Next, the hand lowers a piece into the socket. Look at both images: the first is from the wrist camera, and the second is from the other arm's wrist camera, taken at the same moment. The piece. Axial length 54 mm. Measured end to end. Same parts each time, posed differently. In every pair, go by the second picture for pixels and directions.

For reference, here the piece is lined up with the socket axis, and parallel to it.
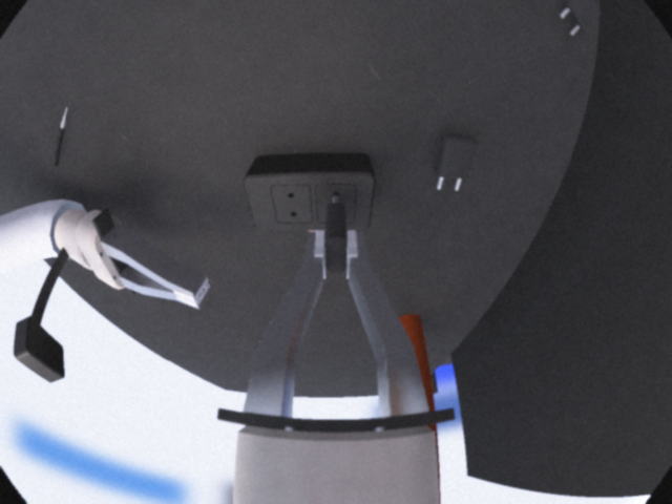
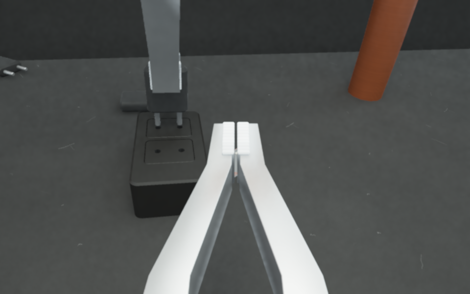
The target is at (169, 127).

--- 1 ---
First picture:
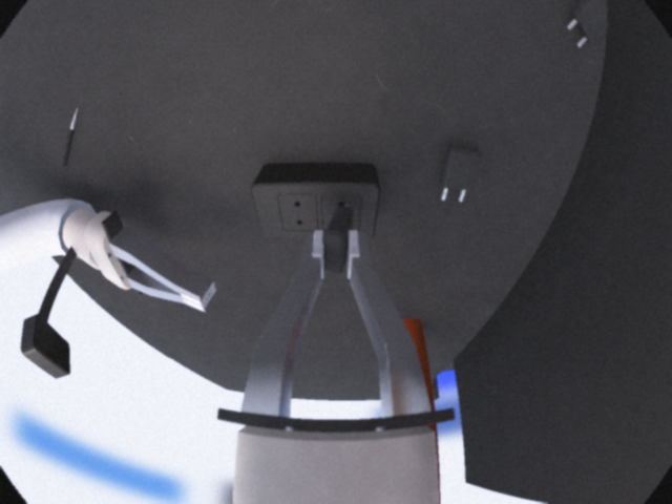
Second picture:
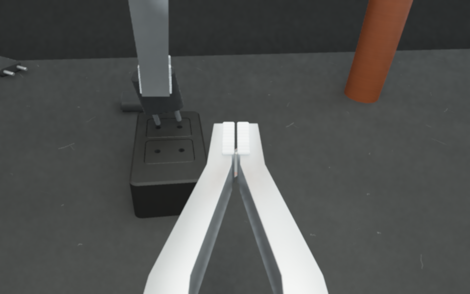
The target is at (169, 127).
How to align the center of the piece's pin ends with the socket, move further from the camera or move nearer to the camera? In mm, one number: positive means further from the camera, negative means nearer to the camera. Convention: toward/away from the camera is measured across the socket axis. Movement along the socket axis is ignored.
-5.0
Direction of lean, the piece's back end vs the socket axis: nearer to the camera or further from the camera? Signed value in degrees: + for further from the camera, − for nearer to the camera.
-10
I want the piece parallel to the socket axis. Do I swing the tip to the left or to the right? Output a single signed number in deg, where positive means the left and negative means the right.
+11
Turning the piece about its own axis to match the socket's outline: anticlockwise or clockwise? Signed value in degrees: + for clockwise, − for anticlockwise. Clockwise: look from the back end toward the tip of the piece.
0
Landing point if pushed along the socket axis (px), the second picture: (168, 124)
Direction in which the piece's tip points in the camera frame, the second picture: [0.08, 0.66, 0.74]

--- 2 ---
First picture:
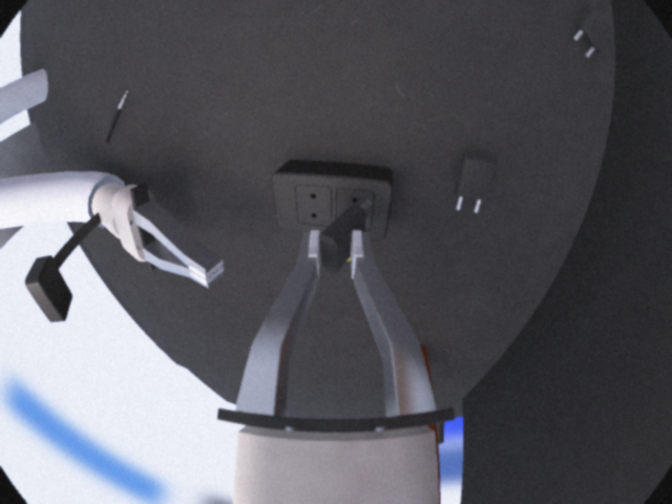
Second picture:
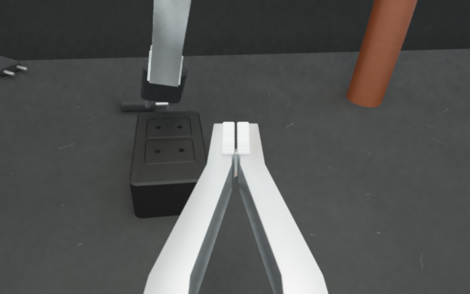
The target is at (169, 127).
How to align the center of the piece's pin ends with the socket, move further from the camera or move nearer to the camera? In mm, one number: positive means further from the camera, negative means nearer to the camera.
-12.8
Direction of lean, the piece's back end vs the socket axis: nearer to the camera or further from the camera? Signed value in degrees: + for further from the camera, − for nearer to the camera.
-25
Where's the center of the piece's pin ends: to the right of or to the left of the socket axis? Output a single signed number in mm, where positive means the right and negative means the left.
-7.9
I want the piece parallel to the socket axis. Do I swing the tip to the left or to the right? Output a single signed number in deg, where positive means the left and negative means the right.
-9
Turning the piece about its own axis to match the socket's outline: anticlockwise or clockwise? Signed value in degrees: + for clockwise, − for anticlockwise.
0
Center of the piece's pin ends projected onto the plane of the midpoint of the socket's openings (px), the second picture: (159, 120)
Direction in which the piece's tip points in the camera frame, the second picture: [-0.31, 0.48, 0.82]

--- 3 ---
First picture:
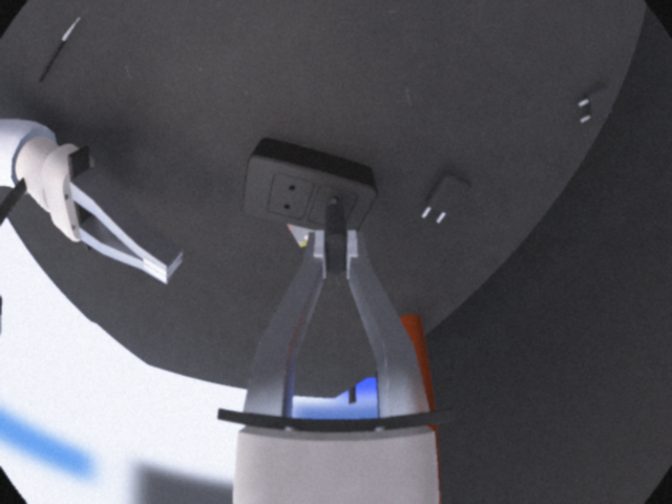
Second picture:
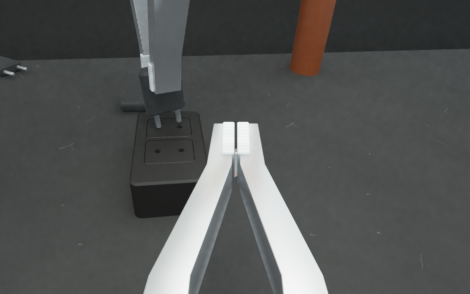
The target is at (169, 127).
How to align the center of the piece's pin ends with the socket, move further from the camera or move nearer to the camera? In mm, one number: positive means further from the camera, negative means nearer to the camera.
-1.8
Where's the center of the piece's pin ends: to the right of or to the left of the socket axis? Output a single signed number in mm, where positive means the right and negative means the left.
+0.2
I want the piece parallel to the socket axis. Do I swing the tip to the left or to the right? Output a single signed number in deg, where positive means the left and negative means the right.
+6
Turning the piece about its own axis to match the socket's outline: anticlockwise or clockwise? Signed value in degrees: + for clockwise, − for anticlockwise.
+19
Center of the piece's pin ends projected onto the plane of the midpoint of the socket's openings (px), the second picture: (169, 126)
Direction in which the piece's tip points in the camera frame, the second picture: [0.02, 0.79, 0.61]

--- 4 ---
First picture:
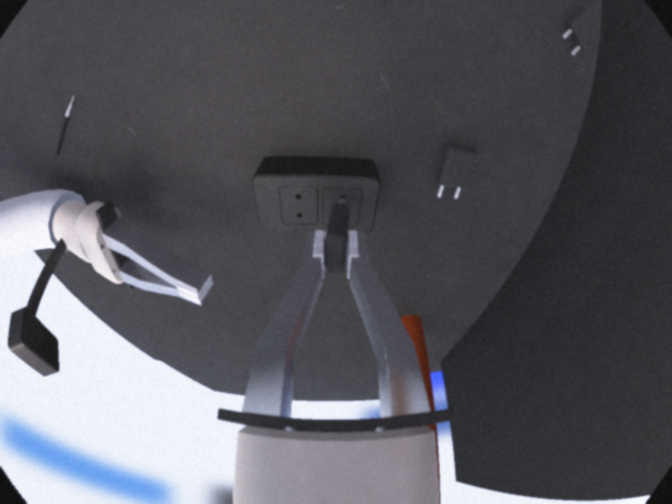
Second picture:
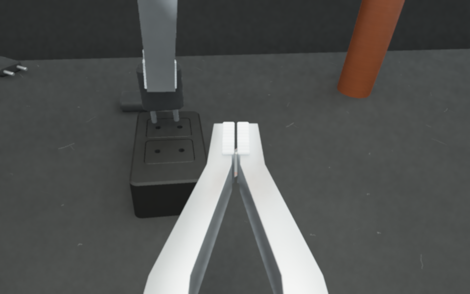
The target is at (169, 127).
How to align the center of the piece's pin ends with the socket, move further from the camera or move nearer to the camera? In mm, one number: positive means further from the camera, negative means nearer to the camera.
+0.2
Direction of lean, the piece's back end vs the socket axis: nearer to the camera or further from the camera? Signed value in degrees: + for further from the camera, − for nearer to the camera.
-6
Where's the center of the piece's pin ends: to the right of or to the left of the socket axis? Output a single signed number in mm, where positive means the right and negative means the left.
-2.6
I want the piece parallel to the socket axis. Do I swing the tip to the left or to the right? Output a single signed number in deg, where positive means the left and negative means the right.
+3
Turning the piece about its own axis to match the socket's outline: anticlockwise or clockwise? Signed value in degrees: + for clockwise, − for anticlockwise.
+1
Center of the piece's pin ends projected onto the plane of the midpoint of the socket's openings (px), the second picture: (166, 127)
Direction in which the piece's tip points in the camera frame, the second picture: [-0.05, 0.73, 0.68]
